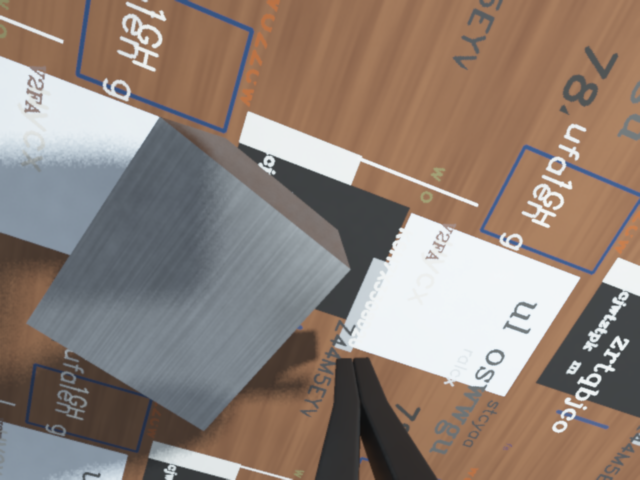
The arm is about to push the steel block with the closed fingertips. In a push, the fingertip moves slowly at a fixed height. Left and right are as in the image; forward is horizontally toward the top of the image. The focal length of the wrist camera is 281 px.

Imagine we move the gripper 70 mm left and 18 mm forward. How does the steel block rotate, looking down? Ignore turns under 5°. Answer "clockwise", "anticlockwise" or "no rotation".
clockwise

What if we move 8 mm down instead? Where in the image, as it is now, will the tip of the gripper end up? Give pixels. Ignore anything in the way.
(350, 360)

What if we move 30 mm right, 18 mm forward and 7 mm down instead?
(431, 322)

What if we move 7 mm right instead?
(372, 375)

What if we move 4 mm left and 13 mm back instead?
(341, 405)

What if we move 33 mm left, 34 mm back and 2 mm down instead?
(268, 444)
